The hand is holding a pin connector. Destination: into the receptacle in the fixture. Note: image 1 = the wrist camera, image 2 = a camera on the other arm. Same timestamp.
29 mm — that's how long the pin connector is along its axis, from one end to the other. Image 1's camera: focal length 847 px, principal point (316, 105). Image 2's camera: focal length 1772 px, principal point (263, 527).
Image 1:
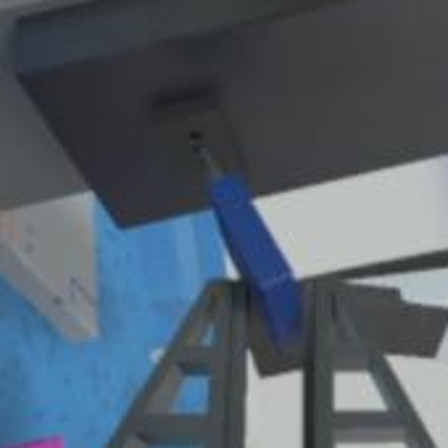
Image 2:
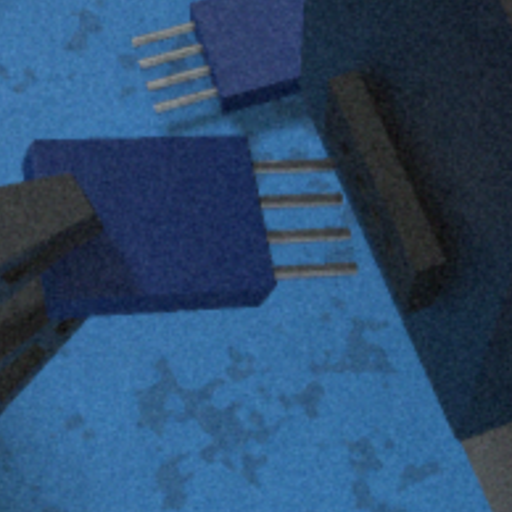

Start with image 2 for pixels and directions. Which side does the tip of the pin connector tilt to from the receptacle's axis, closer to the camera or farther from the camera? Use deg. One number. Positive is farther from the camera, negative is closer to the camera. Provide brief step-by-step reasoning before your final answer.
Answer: If it were straight, the pin connector would be seen about 78° from end-on
It's seen about 67° from end-on
Its back end leans 78 - 67 = 11° closer to the camera, so its tip points farther from the camera
So: 11
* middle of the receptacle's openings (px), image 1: (203, 156)
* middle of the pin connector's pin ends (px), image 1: (209, 175)
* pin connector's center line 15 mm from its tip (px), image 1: (246, 242)
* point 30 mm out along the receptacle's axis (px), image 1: (224, 342)
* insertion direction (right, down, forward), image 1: [-0.18, -0.77, 0.61]
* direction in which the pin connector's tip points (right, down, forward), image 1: [-0.43, -0.56, 0.71]
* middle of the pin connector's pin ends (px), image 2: (344, 217)
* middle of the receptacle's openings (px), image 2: (367, 199)
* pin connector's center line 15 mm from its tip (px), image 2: (190, 223)
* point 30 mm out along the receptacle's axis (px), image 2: (64, 307)
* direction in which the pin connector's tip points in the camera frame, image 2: [0.93, -0.10, 0.34]
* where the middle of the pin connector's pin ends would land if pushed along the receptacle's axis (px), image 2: (372, 206)
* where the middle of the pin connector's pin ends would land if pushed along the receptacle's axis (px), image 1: (207, 160)
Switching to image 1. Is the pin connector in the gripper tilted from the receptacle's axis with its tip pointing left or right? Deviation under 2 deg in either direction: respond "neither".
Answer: left
